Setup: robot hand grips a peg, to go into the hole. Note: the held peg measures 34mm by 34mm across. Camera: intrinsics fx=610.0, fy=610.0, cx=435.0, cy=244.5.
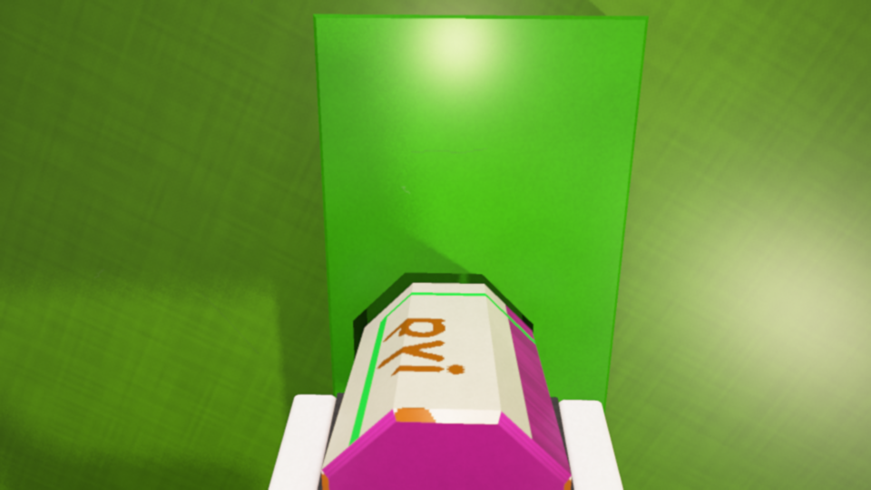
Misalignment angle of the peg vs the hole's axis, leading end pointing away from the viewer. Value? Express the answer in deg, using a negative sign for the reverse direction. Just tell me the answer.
0

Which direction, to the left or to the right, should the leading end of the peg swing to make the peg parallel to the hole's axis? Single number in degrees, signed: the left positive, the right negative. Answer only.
0

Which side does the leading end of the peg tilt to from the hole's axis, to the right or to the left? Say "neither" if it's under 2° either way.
neither

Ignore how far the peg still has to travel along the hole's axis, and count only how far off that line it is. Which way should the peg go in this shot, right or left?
It should go left.
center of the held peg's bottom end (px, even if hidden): (447, 356)
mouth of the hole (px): (442, 356)
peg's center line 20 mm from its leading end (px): (446, 412)
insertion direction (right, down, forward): [0.03, -0.32, 0.95]
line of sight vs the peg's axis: 29°
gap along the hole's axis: 0.3 mm
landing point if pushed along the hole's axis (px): (447, 356)
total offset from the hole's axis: 1.1 mm
